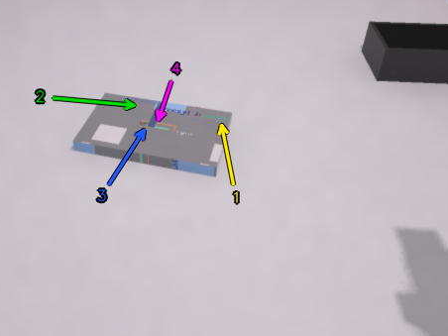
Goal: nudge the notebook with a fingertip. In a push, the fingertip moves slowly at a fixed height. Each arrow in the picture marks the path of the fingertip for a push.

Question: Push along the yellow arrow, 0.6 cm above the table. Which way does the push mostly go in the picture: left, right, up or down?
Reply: up

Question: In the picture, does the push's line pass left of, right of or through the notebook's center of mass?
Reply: Right of it

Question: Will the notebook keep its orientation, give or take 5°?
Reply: No
